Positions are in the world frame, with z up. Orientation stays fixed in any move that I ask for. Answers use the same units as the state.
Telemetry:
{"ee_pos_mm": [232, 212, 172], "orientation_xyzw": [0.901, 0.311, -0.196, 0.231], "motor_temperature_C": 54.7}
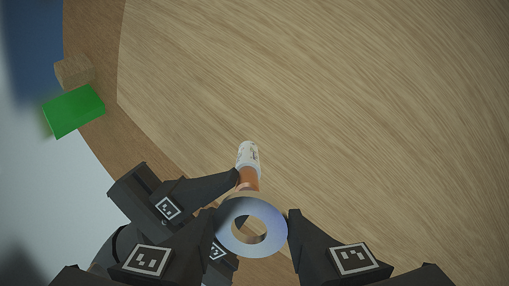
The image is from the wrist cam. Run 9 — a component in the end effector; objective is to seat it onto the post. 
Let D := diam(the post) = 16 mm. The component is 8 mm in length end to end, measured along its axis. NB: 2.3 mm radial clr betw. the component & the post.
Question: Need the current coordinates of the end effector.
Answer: [232, 212, 172]
